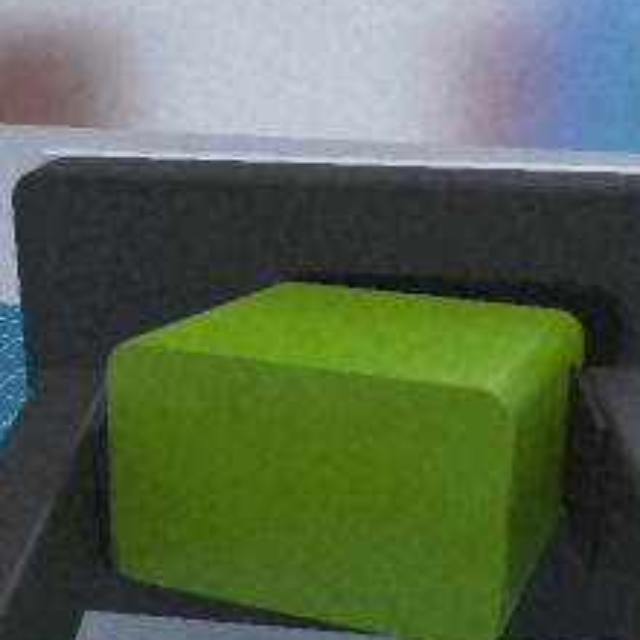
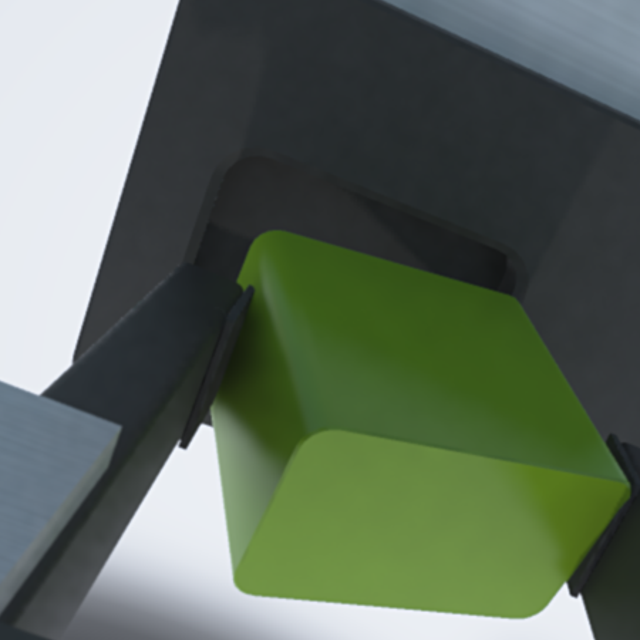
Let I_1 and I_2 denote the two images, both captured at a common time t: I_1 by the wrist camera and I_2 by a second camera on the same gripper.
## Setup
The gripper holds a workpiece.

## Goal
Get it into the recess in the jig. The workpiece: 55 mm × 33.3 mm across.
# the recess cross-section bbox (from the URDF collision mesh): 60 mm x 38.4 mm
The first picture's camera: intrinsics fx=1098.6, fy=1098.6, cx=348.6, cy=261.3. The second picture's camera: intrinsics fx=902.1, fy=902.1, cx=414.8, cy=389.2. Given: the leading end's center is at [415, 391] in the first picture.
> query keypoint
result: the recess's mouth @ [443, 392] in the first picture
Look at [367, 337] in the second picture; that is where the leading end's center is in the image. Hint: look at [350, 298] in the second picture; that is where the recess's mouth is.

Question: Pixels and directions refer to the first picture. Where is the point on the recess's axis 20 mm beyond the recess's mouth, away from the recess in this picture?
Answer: [436, 441]

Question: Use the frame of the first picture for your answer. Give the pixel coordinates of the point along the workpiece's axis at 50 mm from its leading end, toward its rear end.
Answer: [296, 488]

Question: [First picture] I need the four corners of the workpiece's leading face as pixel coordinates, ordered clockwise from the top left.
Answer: [269, 278], [586, 311], [571, 513], [264, 461]

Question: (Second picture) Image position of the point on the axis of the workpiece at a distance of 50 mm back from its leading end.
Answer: [438, 532]

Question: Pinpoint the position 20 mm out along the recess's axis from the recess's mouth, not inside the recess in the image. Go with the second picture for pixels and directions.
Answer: [354, 341]

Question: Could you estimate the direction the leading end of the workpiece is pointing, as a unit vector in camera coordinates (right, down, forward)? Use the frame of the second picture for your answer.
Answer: [-0.25, -0.62, 0.74]

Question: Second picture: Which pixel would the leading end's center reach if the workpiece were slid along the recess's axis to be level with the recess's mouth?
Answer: [365, 320]

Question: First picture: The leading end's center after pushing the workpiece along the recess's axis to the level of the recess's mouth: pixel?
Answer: [418, 373]

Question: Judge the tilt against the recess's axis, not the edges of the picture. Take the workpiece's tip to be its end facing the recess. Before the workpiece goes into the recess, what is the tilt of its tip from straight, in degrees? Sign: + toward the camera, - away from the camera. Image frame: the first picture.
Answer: -6°

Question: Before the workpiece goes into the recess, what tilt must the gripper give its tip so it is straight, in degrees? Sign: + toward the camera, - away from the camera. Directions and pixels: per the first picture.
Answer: +6°

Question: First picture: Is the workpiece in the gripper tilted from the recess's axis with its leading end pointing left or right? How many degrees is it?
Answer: right, 14 degrees

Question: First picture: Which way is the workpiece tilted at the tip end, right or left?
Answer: Right

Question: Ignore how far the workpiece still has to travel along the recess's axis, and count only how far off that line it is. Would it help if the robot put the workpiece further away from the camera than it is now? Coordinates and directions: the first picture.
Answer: Yes

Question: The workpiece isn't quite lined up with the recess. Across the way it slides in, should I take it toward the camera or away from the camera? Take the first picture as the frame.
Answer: away

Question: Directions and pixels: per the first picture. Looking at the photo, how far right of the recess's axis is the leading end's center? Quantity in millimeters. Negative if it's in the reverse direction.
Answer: -4.8

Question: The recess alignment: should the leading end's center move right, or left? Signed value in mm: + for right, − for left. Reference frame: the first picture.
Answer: 4.8

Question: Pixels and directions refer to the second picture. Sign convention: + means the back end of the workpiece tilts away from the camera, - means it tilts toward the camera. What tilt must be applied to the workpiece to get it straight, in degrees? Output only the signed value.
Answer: -13

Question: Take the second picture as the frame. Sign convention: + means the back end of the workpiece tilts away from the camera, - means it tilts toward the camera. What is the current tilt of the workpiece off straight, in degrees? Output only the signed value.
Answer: +13
